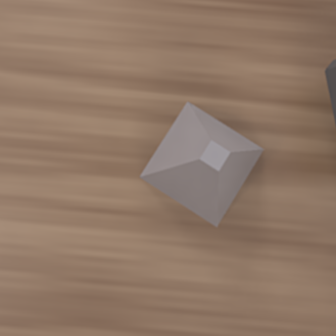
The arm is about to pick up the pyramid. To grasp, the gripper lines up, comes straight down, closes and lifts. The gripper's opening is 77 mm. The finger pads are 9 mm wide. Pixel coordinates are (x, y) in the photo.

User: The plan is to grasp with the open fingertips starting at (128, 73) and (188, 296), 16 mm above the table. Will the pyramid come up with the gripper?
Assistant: No
